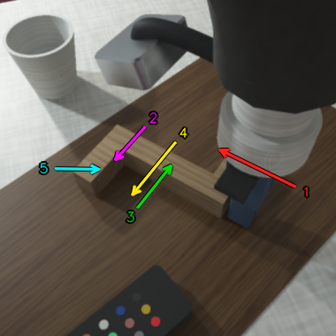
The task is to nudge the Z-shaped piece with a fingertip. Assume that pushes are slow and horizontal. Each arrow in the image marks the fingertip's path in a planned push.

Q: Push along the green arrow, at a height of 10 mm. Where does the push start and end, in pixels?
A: From (137, 207) to (170, 165)

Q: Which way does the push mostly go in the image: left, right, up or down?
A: up

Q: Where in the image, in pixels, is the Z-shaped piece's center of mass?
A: (166, 169)

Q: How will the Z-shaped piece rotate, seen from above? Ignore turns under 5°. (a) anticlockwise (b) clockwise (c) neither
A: c
